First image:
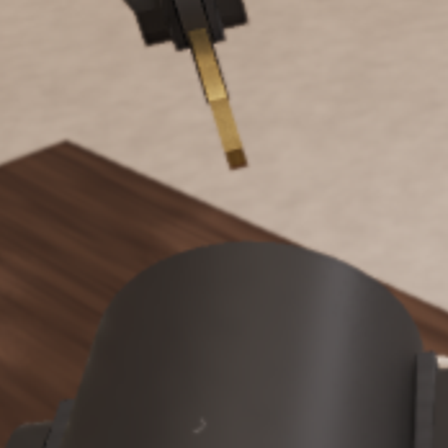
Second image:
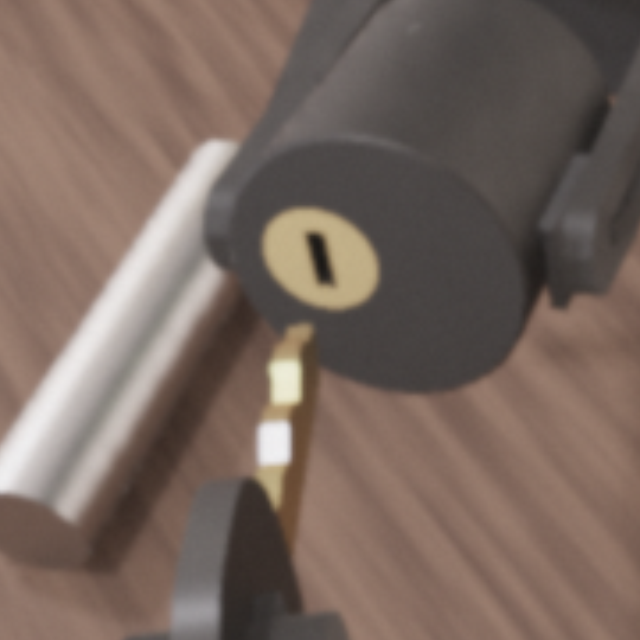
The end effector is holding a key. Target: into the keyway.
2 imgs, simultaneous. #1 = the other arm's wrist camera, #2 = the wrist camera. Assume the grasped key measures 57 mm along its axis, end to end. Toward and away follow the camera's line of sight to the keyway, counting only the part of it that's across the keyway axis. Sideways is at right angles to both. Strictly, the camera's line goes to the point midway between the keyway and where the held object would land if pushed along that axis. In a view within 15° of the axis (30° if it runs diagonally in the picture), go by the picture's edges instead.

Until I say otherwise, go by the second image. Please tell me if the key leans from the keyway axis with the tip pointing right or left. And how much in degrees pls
left, 13°
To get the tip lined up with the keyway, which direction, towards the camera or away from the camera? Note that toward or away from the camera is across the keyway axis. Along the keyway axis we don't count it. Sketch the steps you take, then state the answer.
The second image: tip at [302, 334], keyway at [320, 259]
The first image: tip at [235, 157], keyway at [320, 344]
Let g be the gap along the axis, d the offset away from the second image's camera, and s the offset to the right in the second image
s ≈ 2.8 mm
In the second image it looks 7.2 mm out along the axis: 0.65 g + 0.76 d - 0.01 s = 7.2
In the first image it looks 22.2 mm out along the axis: 0.68 g - 0.42 d - 0.6 s = 22.2
Solving: g = 26.8 mm, d = -13.4 mm
So: away
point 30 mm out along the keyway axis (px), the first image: [337, 189]
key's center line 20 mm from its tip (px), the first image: [213, 83]
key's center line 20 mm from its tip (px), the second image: [281, 464]
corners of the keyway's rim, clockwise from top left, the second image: [303, 230], [324, 232], [337, 287], [316, 285]
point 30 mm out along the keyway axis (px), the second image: [210, 420]
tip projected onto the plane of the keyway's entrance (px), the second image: [394, 196]
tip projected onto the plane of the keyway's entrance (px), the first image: [203, 296]
